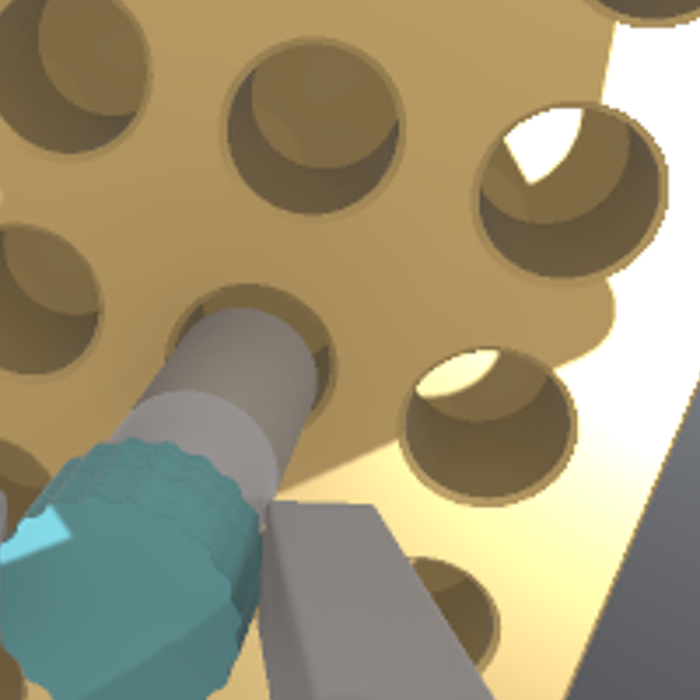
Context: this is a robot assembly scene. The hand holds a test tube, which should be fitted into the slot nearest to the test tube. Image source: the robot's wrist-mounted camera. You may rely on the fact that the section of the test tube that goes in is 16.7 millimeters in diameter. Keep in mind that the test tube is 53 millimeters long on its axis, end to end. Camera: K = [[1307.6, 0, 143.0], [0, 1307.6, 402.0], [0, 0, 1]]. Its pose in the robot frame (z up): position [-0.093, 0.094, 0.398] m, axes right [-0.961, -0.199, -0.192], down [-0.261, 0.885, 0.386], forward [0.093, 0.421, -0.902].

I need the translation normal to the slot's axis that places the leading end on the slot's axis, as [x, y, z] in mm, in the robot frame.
[-0.2, -0.3, 0.0]
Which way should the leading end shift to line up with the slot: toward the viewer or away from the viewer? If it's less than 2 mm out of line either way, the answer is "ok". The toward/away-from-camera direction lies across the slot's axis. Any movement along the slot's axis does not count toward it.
ok
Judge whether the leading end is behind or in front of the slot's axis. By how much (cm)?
Behind, 0.03 cm
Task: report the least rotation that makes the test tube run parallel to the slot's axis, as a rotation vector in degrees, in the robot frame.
[1, -4, 0]
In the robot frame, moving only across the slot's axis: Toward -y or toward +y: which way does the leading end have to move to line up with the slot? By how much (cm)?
-y, 0.03 cm
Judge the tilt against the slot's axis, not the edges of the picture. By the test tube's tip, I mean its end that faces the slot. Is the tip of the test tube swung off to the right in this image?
Yes.
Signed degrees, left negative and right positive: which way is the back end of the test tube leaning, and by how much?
-4°
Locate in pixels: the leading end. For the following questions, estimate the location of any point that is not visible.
(246, 374)
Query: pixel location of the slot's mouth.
(250, 366)
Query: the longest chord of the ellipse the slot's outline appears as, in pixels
158 px
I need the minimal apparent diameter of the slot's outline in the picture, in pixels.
145 px
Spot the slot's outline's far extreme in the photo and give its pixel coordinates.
(228, 434)
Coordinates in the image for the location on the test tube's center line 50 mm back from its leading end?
(123, 595)
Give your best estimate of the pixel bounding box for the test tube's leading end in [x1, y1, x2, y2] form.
[183, 312, 310, 433]
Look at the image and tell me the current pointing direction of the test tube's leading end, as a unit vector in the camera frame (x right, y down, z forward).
[0.27, -0.38, 0.89]
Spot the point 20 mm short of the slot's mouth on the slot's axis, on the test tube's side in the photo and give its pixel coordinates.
(227, 437)
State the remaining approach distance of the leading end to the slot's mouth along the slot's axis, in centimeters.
0.18 cm
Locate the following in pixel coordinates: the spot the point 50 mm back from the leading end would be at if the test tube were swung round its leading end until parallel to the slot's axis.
(171, 601)
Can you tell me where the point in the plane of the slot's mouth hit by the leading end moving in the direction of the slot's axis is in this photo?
(248, 368)
